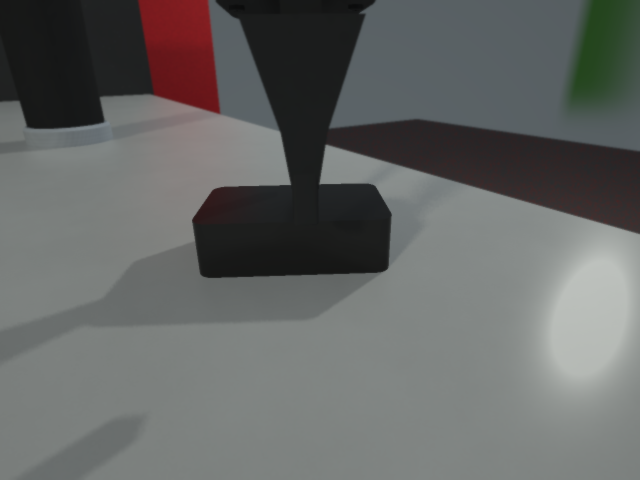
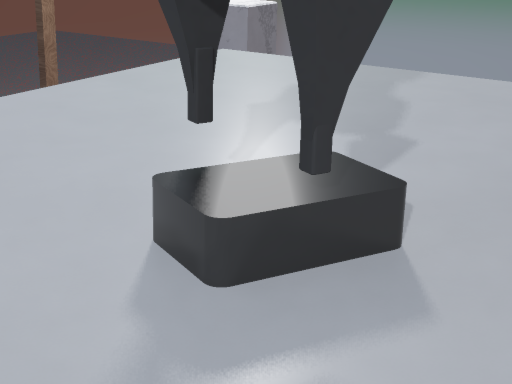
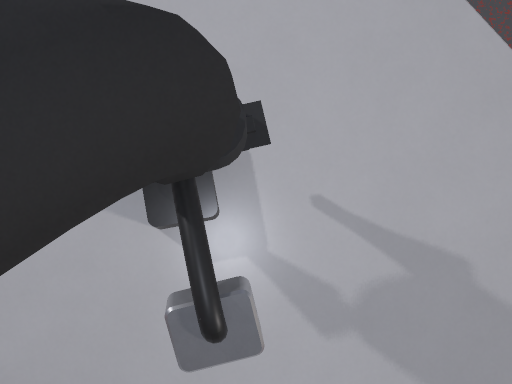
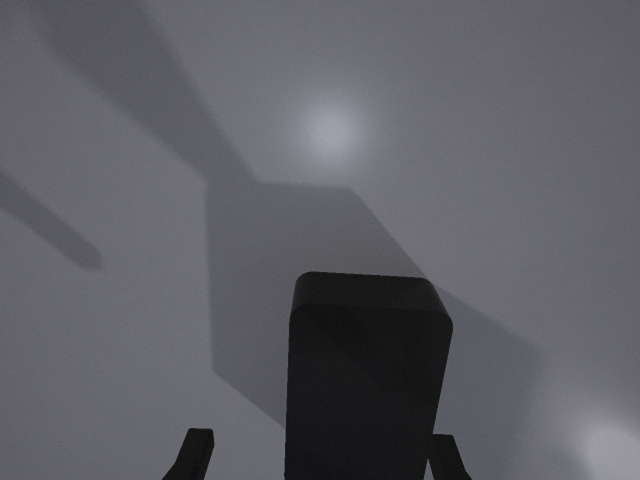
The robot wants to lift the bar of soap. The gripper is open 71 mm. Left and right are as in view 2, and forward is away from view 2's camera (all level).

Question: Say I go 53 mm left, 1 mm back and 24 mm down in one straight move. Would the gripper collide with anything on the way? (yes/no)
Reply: yes
